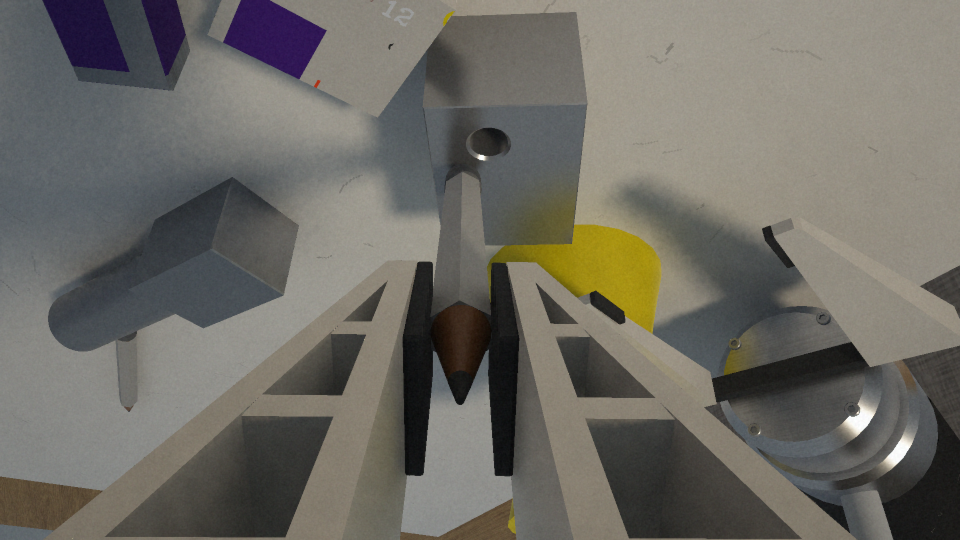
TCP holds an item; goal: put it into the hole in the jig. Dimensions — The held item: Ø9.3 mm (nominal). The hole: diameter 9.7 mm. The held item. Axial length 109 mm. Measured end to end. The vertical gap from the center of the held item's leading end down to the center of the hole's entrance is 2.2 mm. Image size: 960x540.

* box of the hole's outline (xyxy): [469, 130, 507, 158]
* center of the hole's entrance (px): [488, 144]
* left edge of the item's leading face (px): [449, 180]
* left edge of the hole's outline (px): [469, 144]
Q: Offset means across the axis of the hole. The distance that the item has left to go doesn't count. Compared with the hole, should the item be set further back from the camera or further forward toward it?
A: Further forward
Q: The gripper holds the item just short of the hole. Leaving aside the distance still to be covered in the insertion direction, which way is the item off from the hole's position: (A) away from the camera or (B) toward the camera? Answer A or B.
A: A
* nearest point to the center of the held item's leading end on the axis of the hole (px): [488, 150]
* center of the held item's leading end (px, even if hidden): [463, 180]
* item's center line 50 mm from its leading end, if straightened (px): [457, 349]
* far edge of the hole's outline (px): [487, 158]
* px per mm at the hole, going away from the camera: 2.9
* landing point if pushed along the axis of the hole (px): [463, 174]
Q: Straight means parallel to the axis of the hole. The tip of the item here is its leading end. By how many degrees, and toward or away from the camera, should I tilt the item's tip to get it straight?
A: 35 degrees, toward the camera.
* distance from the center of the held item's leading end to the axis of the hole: 12.6 mm
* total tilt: 35 degrees
